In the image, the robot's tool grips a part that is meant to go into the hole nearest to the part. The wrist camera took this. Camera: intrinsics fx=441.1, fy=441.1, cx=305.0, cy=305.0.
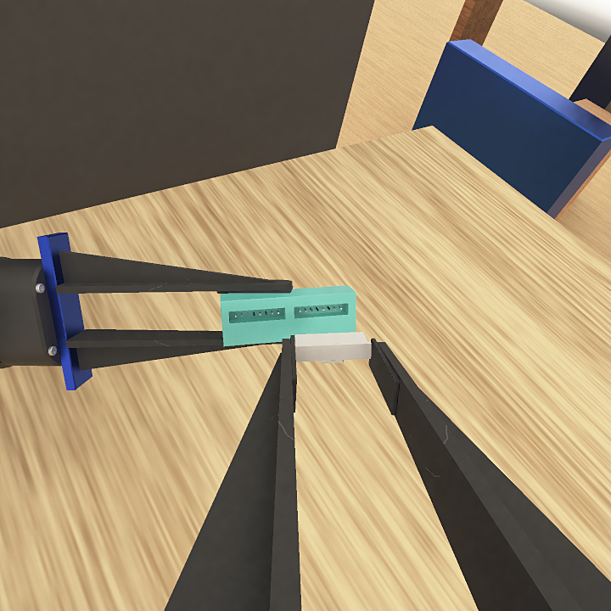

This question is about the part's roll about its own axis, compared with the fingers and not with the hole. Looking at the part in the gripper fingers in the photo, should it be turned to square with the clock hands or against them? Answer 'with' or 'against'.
with
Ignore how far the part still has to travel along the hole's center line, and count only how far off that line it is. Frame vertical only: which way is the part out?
Toward the top
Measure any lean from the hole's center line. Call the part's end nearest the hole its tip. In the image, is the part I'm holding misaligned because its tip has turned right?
Yes
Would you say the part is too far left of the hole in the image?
Yes
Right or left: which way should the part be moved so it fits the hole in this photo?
right
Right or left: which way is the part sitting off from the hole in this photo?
left
